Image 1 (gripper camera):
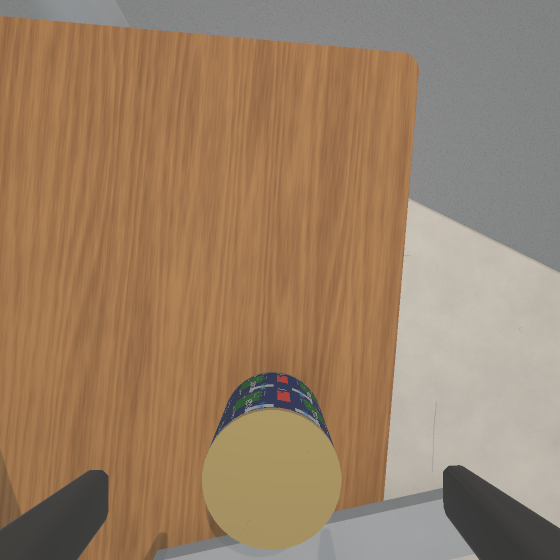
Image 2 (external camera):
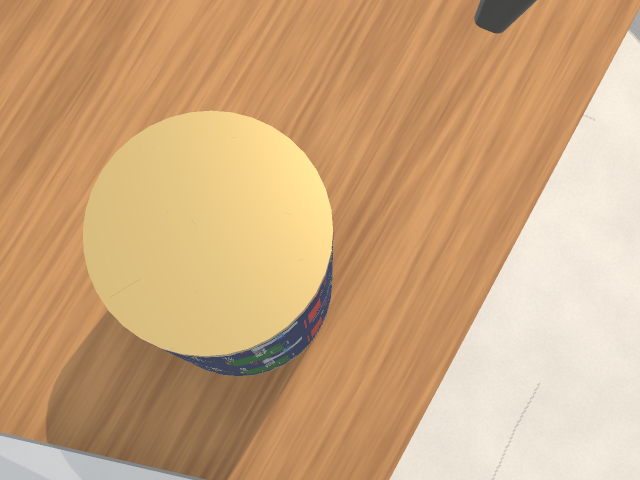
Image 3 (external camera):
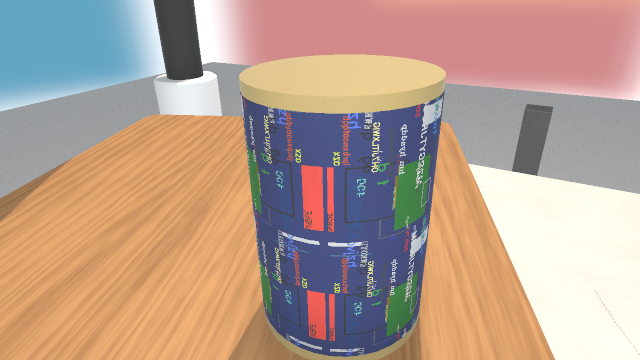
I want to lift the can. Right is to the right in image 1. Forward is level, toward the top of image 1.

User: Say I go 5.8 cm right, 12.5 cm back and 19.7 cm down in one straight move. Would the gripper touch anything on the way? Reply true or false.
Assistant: true
